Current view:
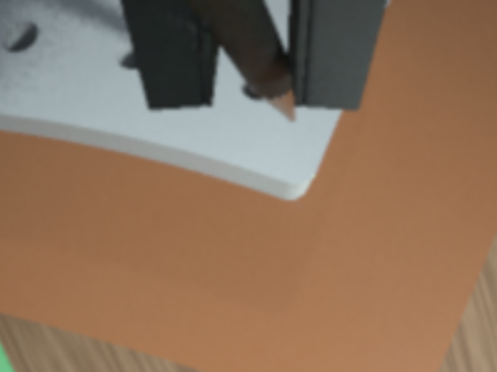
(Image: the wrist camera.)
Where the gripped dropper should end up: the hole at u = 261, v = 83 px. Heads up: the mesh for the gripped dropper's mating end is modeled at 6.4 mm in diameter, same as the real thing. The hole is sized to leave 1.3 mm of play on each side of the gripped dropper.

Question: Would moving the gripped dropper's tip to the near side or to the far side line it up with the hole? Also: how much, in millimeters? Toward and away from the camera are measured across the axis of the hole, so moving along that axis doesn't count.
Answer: 13.8 mm to the far side

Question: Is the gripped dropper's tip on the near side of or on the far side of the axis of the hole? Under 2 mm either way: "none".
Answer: Near side

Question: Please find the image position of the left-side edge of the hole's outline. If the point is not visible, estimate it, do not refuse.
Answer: [239, 82]

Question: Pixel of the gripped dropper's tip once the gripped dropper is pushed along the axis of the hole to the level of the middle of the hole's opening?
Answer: [286, 143]

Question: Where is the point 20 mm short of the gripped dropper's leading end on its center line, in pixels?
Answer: [274, 85]

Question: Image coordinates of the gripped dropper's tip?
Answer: [292, 119]

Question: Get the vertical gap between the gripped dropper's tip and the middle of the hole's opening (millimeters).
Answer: 19.3

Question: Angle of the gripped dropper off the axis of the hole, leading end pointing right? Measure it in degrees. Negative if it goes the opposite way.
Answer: 11

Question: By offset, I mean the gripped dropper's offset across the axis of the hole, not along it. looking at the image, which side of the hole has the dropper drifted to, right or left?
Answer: right

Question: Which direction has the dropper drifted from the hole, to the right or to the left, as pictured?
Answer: It has drifted to the right.

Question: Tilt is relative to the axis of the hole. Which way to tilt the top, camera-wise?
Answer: Away from the camera.

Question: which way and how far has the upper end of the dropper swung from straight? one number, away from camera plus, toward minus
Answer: -2°

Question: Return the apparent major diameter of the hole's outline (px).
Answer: 43

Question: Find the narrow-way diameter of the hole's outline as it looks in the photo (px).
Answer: 35

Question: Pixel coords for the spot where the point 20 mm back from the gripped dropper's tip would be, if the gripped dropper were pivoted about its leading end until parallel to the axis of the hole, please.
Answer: [300, 83]
